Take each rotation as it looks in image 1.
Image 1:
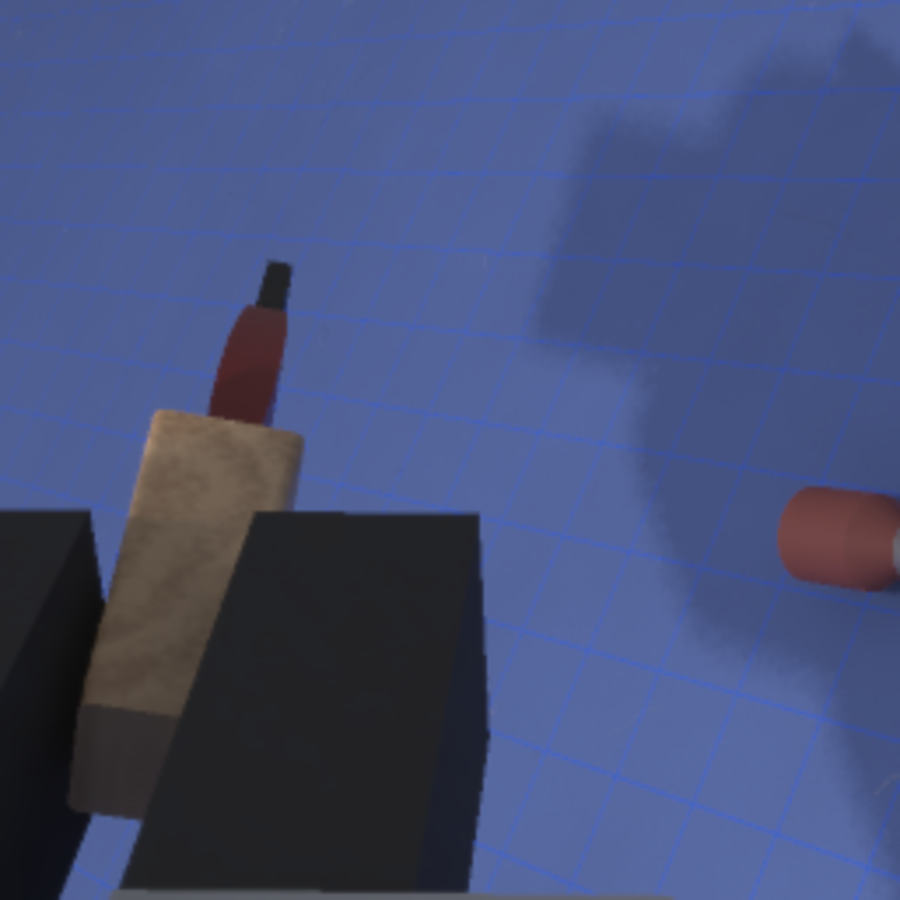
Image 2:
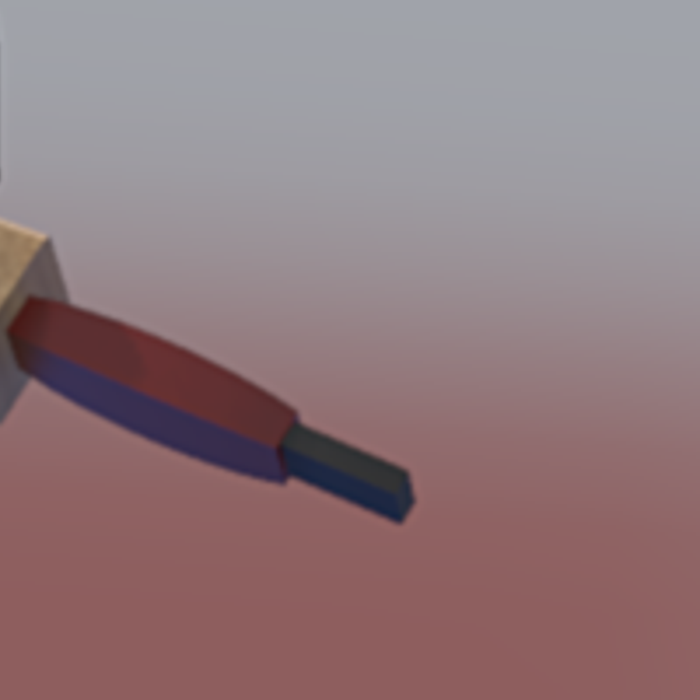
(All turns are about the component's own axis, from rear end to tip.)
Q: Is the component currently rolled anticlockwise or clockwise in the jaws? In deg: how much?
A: 13° clockwise
